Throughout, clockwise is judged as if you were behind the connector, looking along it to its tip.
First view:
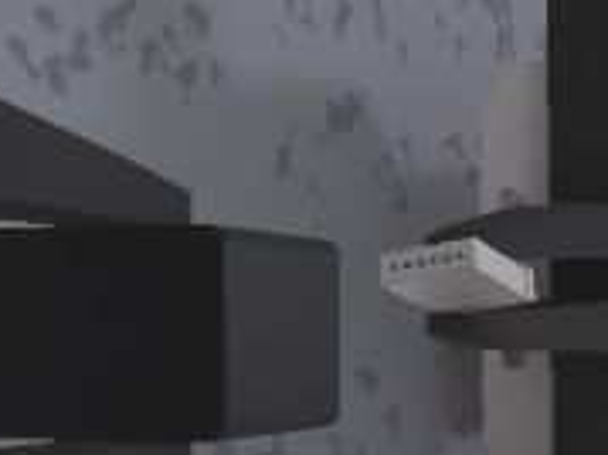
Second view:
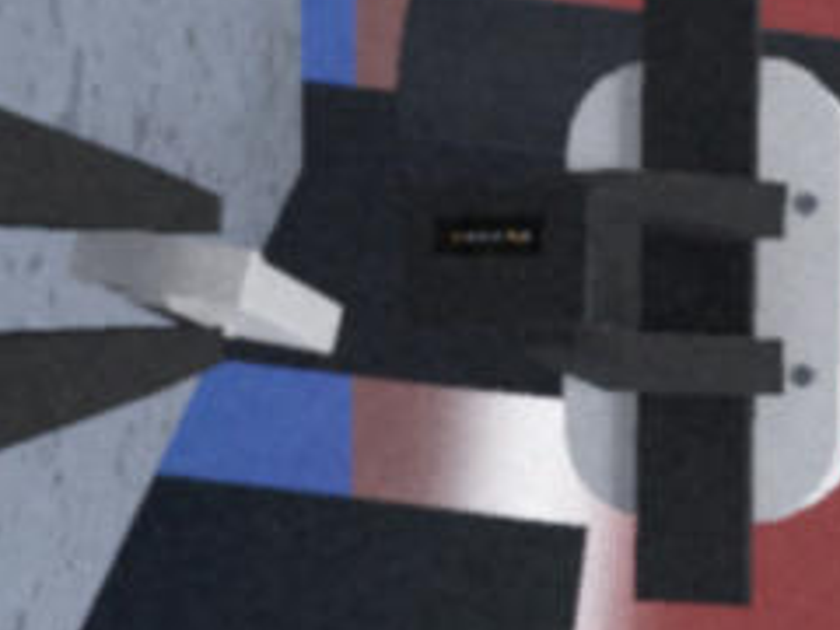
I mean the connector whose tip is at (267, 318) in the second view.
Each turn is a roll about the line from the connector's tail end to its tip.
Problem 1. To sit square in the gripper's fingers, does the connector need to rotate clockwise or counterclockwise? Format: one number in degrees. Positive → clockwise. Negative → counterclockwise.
-9
